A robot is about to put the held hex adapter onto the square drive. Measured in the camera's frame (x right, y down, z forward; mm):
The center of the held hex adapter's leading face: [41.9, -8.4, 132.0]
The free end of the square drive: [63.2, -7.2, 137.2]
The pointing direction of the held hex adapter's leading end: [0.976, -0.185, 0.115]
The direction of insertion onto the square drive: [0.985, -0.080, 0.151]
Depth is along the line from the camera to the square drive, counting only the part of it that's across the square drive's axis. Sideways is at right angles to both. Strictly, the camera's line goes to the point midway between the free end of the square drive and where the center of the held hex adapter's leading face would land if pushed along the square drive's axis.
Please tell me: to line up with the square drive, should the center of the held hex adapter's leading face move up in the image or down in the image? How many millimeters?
3.0 mm down
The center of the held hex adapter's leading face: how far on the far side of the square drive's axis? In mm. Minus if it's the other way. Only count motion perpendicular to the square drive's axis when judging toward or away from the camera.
-1.9
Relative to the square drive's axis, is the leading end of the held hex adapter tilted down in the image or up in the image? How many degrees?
6.1° up
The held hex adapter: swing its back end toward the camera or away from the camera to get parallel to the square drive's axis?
toward
